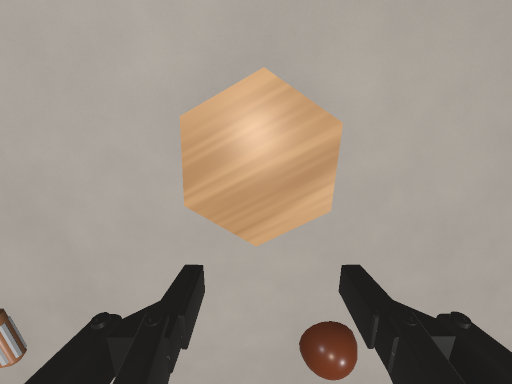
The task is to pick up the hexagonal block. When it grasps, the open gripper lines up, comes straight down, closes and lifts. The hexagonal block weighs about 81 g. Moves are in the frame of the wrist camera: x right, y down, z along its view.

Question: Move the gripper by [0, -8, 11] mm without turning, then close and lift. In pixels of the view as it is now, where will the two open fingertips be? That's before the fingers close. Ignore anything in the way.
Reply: [209, 253] and [331, 252]

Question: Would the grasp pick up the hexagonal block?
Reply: No.

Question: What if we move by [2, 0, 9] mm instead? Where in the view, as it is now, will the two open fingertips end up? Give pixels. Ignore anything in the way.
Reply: [212, 270] and [336, 270]

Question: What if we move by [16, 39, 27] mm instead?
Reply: [244, 329] and [350, 329]

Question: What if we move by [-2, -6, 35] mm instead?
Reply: [214, 244] and [313, 244]

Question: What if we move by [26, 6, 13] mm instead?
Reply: [264, 280] and [383, 279]
